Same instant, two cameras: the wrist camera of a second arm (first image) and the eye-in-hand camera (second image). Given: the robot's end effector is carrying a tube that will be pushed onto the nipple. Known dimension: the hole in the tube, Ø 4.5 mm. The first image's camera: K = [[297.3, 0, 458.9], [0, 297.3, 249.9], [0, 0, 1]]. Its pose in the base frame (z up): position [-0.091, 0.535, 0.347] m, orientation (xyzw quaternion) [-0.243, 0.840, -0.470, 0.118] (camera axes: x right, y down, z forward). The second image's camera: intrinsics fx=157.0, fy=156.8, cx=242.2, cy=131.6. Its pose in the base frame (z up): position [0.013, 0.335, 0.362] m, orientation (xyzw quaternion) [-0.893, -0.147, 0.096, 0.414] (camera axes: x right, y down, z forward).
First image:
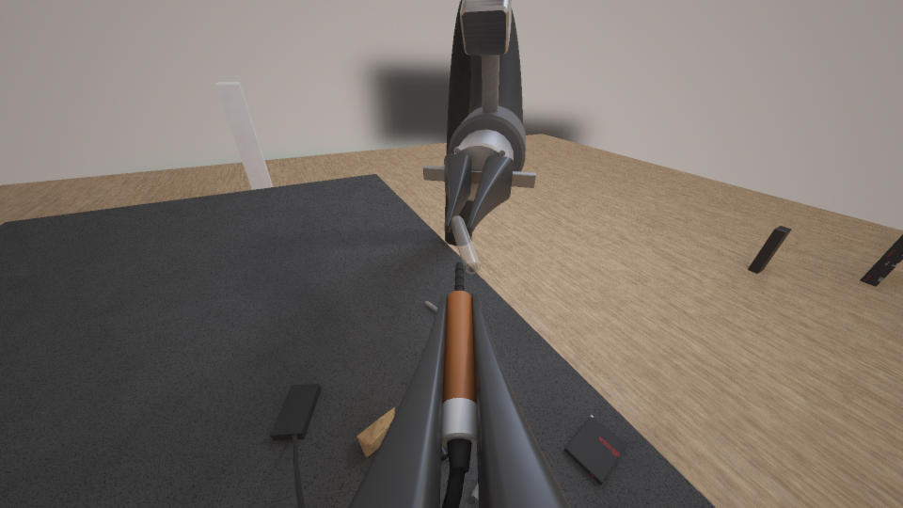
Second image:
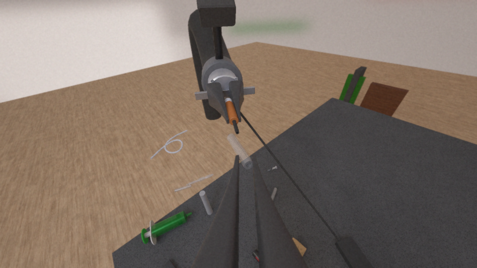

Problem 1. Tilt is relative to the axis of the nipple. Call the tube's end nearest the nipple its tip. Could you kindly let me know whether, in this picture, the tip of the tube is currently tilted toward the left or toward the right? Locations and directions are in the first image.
The tip is tilted toward the right.
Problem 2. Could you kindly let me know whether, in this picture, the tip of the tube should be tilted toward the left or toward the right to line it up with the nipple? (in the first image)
The tip should be tilted toward the left.
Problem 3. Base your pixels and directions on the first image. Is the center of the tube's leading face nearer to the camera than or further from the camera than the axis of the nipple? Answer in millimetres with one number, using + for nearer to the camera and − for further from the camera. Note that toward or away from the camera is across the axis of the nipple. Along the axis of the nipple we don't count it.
-3
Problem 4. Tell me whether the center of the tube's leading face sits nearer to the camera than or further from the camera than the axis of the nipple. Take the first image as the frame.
further
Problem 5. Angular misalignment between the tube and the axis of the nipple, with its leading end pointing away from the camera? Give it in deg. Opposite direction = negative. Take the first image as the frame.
3
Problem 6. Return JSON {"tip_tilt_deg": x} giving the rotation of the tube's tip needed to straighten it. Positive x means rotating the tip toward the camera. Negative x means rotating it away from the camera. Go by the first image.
{"tip_tilt_deg": 3}
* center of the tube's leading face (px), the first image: (473, 268)
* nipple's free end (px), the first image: (459, 264)
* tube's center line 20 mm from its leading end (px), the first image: (464, 243)
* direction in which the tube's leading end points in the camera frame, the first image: [0.20, 0.62, -0.76]
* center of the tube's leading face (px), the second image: (231, 137)
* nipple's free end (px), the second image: (237, 132)
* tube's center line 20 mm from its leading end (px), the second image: (238, 149)
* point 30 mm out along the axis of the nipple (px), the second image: (243, 154)
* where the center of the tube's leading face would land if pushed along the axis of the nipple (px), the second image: (230, 136)
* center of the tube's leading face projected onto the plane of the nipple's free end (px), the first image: (473, 269)
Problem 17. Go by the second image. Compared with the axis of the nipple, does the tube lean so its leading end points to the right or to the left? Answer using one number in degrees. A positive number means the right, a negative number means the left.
-12
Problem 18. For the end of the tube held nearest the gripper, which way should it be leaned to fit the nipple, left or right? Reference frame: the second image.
left
